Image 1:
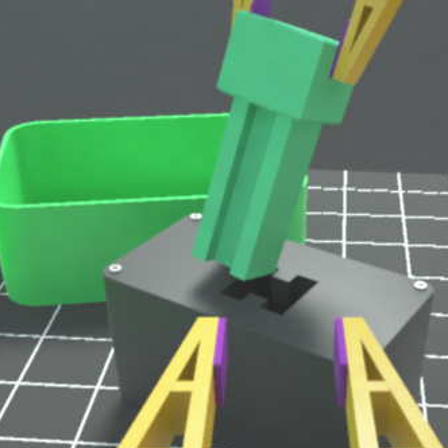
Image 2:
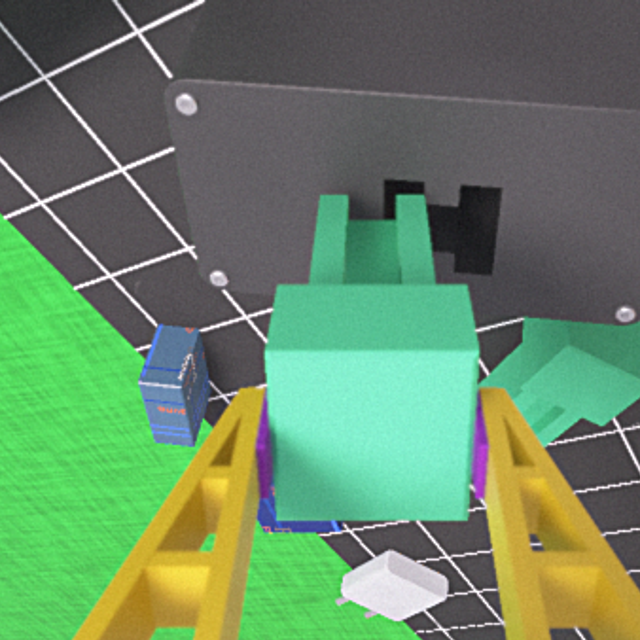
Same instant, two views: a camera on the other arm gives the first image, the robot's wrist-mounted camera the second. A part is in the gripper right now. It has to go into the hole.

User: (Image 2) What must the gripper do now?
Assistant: Tilt the part's back end 5 degrees to the left and 21 degrees further from the camera, pivoting on its tip. Shift the part 15 mm to the right and 3 mm nearer to the camera. Then slide it straight in.
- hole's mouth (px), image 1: [269, 287]
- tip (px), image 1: [233, 264]
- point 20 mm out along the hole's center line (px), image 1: [270, 240]
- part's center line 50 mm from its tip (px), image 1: [272, 133]
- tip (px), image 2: [372, 243]
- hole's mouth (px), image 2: [439, 229]
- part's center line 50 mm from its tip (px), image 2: [372, 342]
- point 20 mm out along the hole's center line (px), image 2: [431, 288]
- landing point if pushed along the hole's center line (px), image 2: [375, 227]
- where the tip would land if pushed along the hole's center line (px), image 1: [234, 277]
